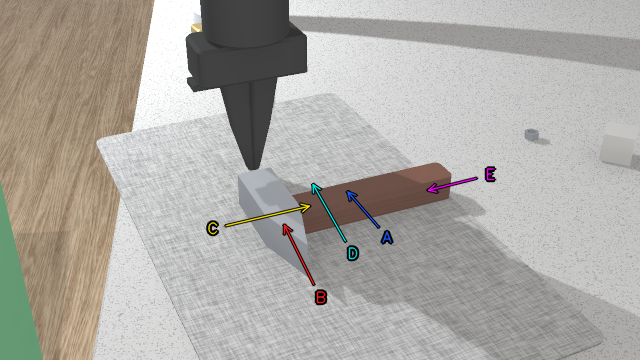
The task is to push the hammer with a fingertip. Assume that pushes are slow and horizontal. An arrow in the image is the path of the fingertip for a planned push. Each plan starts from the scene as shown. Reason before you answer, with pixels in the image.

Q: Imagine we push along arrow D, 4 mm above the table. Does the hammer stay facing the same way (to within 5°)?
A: Center of mass: (282, 212)
Path: (345, 241) to (313, 184)
Looking along the push, its line passes 43 mm right of the center of mass.
Pushing on the right turns it counterclockwise.
Answer: No.

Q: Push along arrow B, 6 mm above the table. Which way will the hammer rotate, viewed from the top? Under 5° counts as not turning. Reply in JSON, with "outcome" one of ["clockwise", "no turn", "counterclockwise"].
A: Center of mass: (282, 212)
Path: (313, 284) to (284, 225)
The line of the push goes through the center of mass.
That leaves almost no lever to turn it.
Answer: {"outcome": "no turn"}

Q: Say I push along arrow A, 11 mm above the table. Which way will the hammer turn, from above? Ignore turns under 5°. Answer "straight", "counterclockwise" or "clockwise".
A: Center of mass: (282, 212)
Path: (378, 227) to (347, 191)
Looking along the push, its line passes 67 mm right of the center of mass.
Pushing on the right turns it counterclockwise.
Answer: counterclockwise
